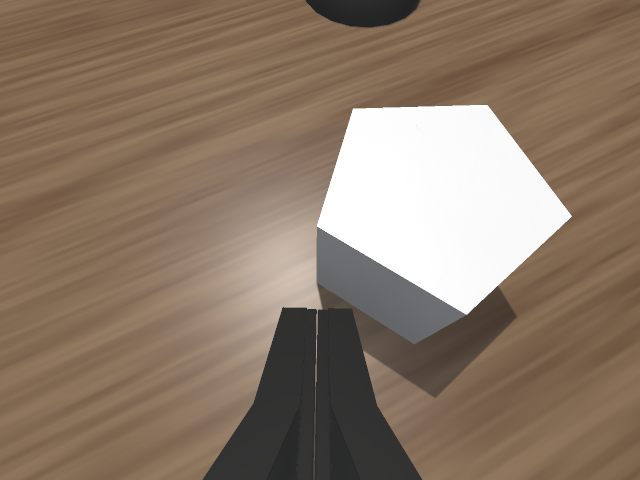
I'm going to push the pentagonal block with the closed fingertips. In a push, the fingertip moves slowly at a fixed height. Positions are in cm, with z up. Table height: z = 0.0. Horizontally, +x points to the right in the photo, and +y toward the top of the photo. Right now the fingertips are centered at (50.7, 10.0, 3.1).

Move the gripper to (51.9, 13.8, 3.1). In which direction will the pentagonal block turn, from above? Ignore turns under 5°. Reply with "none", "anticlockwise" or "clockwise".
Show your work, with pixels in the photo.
The push goes from (316, 346) to (359, 199).
In the photo, it goes mostly up.
The center of mass is at (415, 225). Projected to the push's height, it's at (425, 208).
The push's line passes left of the center of mass.
Pushing up, left of the center of mass, turns it clockwise.
Answer: clockwise

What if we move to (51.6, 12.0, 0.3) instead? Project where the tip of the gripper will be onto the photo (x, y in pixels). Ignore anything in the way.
(342, 293)
